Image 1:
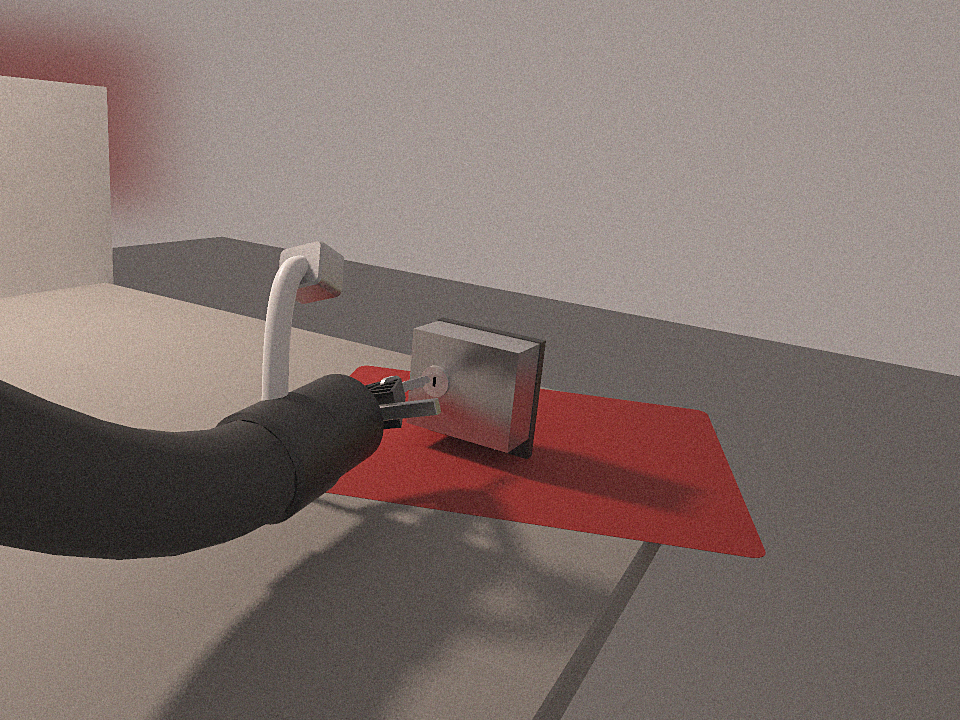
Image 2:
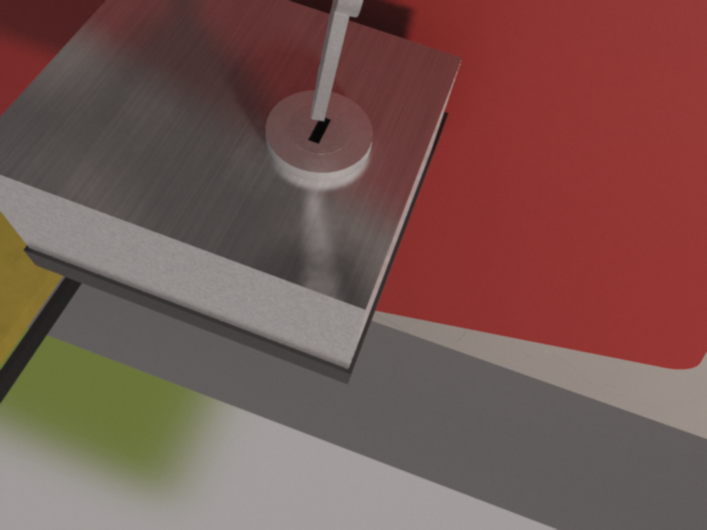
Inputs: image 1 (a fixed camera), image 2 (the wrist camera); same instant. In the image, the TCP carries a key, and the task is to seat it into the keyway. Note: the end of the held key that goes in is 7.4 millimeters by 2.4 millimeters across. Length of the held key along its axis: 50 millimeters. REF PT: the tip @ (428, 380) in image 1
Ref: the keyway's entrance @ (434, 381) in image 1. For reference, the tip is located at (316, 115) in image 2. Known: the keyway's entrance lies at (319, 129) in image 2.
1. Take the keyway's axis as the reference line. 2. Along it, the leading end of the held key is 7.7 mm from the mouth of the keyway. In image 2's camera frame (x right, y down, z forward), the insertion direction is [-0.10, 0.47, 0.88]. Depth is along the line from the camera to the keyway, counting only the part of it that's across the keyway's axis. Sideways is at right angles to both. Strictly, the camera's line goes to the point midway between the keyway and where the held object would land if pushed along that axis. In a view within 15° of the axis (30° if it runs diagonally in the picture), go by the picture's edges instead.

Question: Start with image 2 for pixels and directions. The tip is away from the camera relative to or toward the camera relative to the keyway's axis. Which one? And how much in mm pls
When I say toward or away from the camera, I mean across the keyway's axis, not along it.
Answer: Toward, 3.0 mm
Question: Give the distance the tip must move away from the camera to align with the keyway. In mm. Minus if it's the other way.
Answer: +3.0
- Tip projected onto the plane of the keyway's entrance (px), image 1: (434, 377)
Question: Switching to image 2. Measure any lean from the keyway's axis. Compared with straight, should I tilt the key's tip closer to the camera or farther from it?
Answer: Closer to the camera.
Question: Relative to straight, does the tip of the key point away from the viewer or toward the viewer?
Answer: away
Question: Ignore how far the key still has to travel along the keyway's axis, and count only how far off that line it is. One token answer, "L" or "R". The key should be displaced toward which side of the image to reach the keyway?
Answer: R
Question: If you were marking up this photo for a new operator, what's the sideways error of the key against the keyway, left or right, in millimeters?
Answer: Left, 0.8 mm
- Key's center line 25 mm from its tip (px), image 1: (406, 386)
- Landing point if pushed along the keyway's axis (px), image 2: (315, 140)
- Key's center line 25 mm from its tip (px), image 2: (338, 16)
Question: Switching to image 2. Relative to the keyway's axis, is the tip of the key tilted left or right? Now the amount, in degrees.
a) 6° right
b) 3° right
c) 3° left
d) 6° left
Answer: d
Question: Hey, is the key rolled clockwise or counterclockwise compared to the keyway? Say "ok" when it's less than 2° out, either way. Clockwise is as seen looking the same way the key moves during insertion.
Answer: Counterclockwise
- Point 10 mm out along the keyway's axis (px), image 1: (427, 384)
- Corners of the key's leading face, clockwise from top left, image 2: (311, 109), (322, 111), (322, 120), (310, 118)
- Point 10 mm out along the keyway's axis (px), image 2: (322, 96)
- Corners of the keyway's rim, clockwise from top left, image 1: (433, 376), (436, 377), (435, 387), (432, 386)
